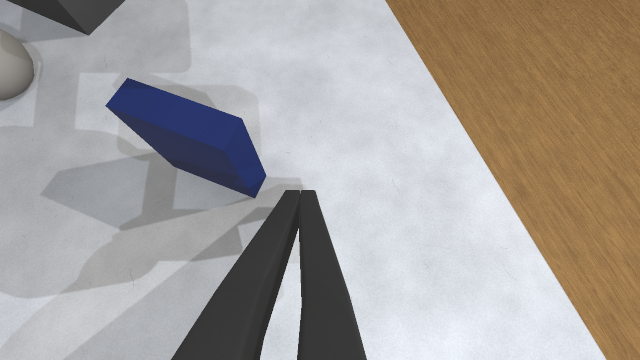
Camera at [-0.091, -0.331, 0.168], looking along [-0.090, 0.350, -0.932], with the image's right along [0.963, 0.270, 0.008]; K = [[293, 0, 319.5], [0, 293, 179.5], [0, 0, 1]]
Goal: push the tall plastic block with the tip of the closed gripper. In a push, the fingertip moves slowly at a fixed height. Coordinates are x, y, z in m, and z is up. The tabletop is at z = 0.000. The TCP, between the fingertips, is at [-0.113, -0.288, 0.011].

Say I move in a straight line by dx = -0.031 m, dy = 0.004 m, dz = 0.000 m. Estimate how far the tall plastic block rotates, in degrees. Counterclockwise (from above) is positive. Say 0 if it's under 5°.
0
